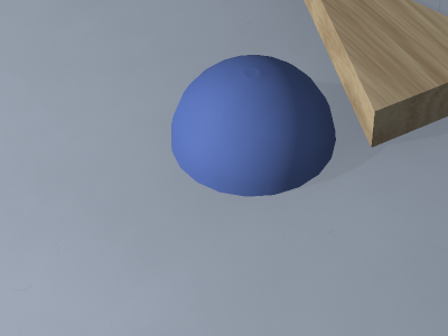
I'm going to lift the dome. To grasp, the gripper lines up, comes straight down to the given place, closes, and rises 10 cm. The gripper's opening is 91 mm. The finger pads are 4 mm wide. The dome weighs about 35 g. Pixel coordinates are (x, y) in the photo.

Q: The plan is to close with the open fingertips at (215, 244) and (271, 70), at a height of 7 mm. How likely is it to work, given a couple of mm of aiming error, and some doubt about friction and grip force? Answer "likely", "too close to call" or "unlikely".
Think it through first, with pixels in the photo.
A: Way in: clear.
The fingers overlap it by 23 mm from their tips.
Width at the pads: 58 mm
Once gripped, the pads press on it about 15° from head-on.
Weight: about 35 g
Center of mass: (252, 113), 1 mm horizontally from the middle of where it's gripped
The pads can hold that.
Answer: likely
